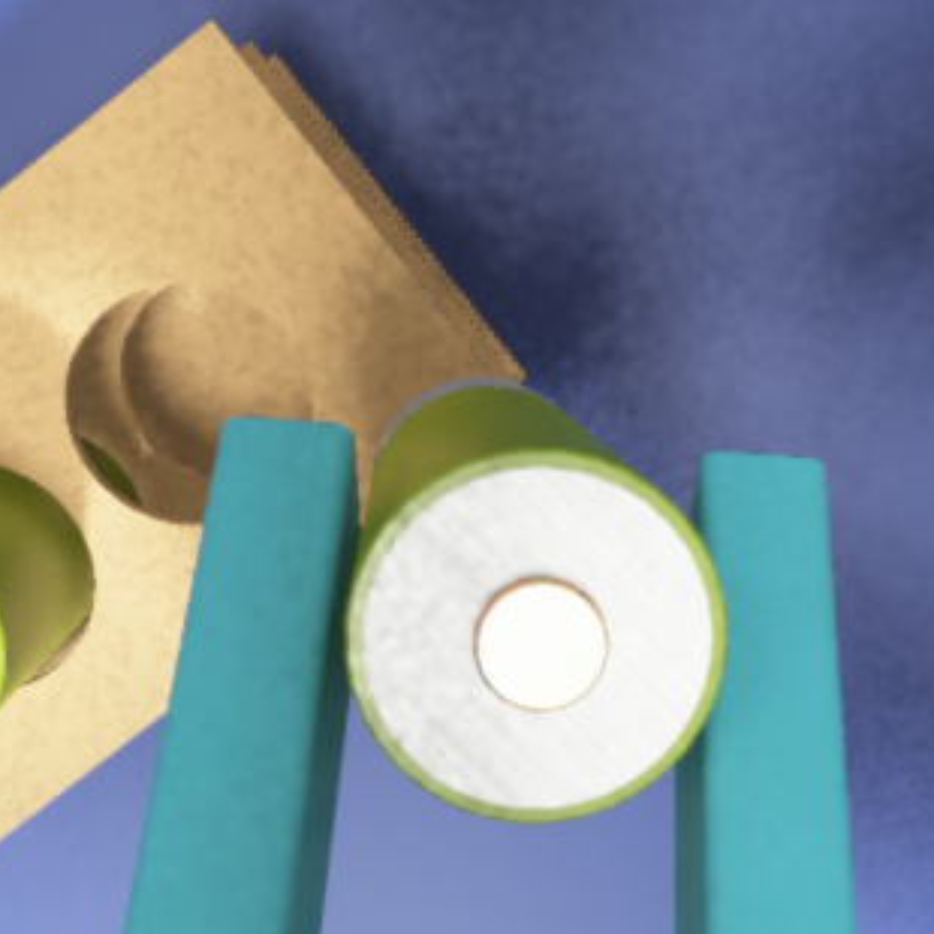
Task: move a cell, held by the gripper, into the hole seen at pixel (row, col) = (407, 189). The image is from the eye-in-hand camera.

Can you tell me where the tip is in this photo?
(483, 487)
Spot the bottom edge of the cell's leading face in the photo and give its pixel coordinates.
(486, 594)
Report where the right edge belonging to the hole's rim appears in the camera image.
(313, 405)
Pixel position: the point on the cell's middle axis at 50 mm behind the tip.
(520, 588)
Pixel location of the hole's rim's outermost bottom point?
(199, 526)
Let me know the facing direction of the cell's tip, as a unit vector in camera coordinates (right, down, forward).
[-0.16, -0.20, 0.97]
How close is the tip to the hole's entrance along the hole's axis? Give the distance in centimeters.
Hard to tell when looking along the axis: probably 0.30 to 1.90 cm. A look from the side would help.
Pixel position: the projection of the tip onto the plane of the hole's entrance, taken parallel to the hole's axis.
(484, 471)
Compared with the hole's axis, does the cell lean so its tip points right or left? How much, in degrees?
left, 3 degrees
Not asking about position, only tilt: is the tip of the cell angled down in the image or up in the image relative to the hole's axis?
down
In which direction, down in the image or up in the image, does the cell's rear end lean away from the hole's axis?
up
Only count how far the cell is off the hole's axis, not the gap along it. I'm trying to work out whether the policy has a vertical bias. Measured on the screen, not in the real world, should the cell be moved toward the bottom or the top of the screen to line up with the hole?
Top
